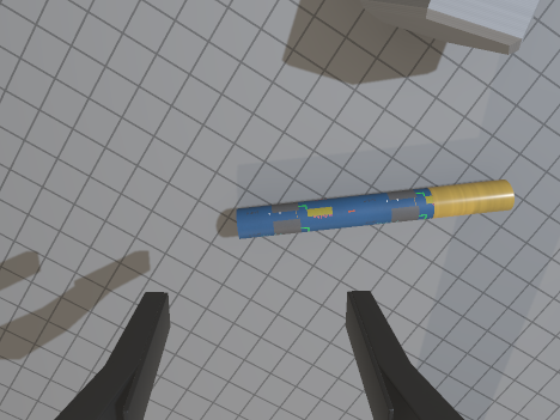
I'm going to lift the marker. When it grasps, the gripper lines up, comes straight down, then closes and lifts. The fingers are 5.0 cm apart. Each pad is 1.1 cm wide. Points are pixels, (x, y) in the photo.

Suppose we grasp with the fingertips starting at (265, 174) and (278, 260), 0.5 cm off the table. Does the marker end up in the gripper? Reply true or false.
true
